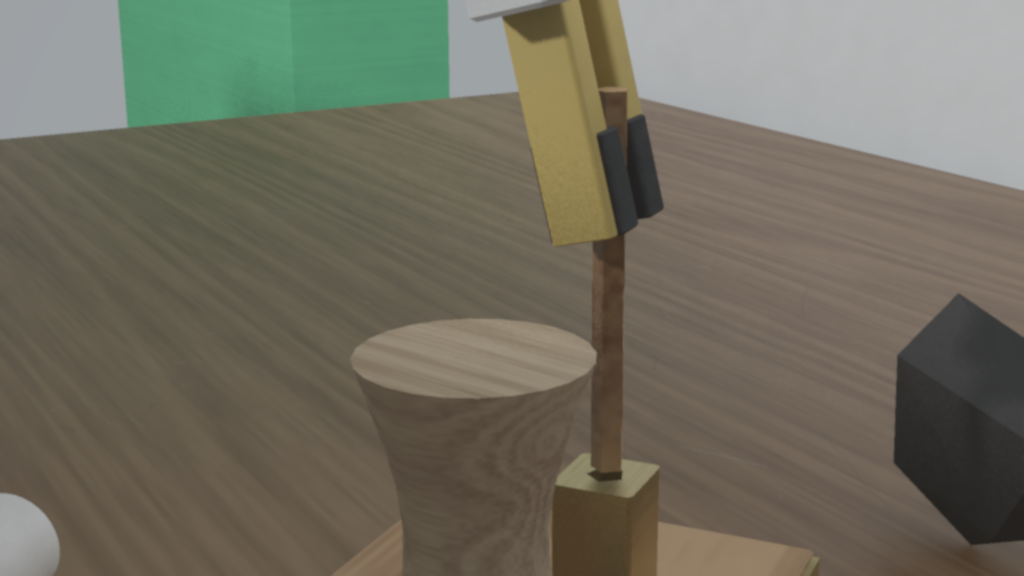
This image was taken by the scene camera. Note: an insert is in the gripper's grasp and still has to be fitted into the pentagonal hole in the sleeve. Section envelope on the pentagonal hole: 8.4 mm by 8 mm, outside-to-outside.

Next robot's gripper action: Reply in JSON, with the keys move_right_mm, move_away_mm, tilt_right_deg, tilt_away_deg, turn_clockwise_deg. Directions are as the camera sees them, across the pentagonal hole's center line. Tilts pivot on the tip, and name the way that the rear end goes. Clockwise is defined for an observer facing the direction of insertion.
{"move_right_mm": -0.3, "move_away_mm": 0.1, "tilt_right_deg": 0, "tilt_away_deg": 0, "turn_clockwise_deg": 0}
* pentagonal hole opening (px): (606, 474)
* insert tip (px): (607, 466)
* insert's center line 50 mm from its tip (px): (610, 246)
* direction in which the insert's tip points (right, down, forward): [0.01, 0.96, 0.28]
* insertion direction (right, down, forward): [0.00, 0.96, 0.28]
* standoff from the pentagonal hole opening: 2 mm
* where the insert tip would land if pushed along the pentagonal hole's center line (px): (607, 474)
